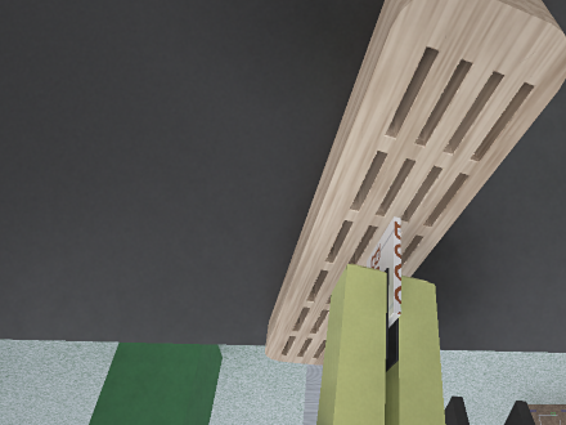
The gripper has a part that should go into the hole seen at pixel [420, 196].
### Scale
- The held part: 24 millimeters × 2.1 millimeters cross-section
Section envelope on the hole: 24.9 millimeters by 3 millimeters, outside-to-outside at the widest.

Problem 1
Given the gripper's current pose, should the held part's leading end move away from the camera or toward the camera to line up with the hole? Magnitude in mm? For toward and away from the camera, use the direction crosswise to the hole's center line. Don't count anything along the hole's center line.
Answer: Toward, 10.4 mm
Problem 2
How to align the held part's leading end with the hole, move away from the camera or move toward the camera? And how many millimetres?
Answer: Toward, 10.4 mm
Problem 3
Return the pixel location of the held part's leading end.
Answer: (382, 240)
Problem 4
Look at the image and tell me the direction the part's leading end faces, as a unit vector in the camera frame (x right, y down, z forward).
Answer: [0.02, -0.77, 0.63]
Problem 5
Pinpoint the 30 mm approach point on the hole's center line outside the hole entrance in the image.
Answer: (431, 280)
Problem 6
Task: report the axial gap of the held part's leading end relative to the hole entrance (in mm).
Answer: 7.4 mm
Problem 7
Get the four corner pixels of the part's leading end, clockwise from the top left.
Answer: (393, 216), (400, 217), (372, 261), (366, 260)
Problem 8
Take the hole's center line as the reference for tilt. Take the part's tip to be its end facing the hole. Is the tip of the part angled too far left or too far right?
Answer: Too far right
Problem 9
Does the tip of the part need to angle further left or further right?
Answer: Further left
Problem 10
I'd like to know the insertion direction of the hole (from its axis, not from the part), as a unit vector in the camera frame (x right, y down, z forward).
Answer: [-0.04, -0.79, 0.62]
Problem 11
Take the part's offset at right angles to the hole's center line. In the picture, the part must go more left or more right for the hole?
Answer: More right
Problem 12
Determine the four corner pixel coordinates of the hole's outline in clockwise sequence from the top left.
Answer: (433, 166), (443, 169), (408, 222), (399, 220)
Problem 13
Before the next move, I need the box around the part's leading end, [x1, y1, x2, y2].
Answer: [366, 216, 400, 261]
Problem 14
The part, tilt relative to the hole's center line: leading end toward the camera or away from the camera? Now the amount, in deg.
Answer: Away, 2 deg
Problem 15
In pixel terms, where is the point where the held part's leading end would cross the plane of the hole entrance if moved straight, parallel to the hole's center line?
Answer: (381, 222)
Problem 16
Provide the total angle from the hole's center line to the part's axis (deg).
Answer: 4 deg
